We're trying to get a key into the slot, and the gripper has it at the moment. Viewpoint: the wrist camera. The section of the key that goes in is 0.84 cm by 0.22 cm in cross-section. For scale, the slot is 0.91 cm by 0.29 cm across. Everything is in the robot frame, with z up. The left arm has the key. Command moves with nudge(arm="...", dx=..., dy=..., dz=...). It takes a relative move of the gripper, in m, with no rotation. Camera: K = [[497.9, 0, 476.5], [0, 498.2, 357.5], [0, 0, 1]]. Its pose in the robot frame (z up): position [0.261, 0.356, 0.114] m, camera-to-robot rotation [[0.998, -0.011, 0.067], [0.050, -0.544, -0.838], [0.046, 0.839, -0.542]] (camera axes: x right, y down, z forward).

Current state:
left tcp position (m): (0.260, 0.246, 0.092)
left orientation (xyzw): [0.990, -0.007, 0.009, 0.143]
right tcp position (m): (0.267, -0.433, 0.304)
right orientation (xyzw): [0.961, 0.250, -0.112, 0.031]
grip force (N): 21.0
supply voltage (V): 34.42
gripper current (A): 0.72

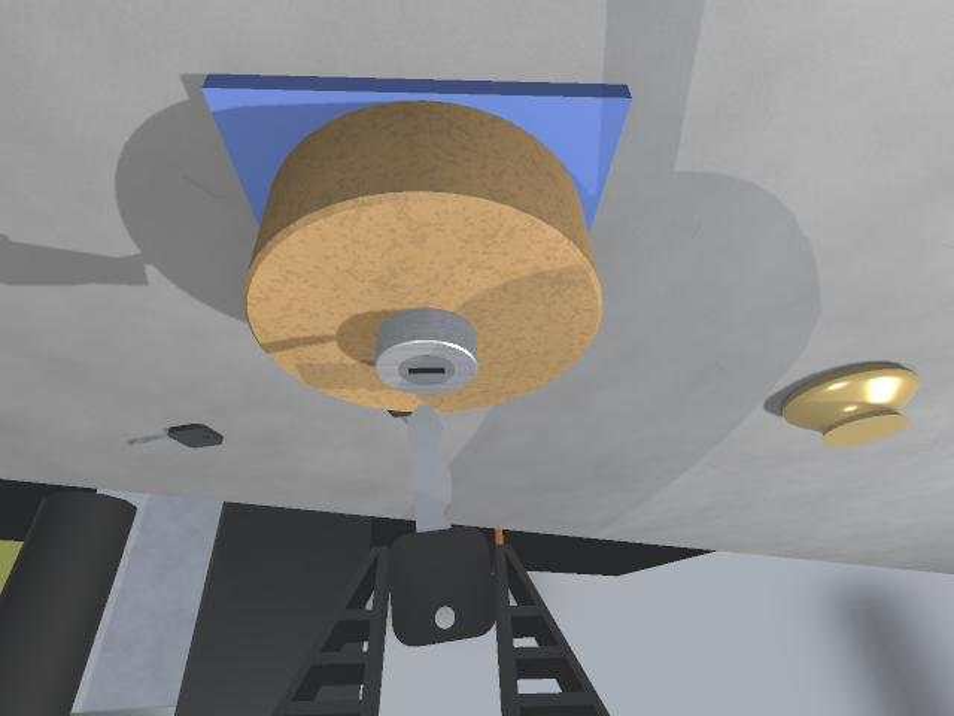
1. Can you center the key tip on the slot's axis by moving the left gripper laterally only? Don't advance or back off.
nudge(arm="left", dx=0.000, dy=-0.004, dz=0.000)

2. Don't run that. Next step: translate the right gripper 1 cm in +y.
nudge(arm="right", dx=0.000, dy=0.010, dz=0.000)
